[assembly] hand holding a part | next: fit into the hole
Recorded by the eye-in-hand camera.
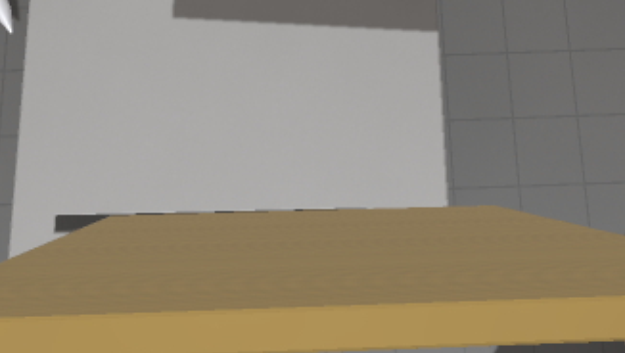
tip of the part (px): (304, 218)
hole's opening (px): (210, 219)
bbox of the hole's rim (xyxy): [54, 207, 366, 231]
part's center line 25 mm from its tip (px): (312, 231)
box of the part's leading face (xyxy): [110, 205, 493, 232]
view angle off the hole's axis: 8°
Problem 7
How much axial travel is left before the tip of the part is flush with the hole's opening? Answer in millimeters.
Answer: Can't tell exactly from nearly end-on: about 27 to 48 mm. A look from the side would help.
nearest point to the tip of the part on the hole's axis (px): (177, 228)
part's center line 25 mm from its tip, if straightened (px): (297, 225)
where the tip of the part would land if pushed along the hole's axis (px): (313, 212)
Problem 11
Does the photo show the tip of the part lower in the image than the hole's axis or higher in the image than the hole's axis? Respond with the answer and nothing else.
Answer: higher
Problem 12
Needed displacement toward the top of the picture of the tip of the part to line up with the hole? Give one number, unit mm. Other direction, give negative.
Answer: -1.4
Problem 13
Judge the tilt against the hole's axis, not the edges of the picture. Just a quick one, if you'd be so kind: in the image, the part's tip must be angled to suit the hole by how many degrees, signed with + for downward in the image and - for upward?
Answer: +2°
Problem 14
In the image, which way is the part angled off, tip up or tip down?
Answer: Tip up
